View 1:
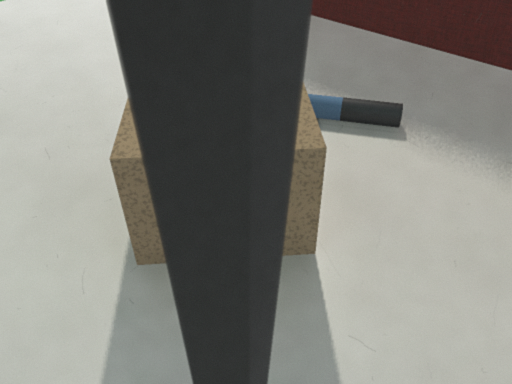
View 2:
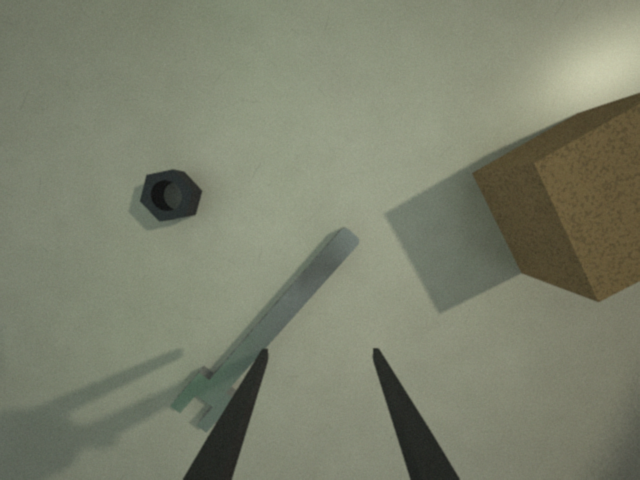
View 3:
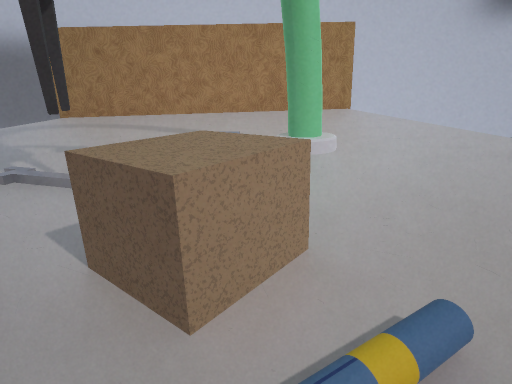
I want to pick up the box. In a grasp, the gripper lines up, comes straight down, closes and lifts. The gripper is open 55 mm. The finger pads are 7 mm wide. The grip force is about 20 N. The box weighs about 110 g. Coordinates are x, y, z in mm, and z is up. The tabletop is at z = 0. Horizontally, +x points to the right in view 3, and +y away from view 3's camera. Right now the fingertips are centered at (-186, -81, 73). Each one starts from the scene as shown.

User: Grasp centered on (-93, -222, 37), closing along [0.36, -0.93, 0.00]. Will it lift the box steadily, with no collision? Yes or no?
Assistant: No

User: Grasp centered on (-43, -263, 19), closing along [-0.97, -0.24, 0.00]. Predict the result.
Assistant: It slips out as the fingers close.
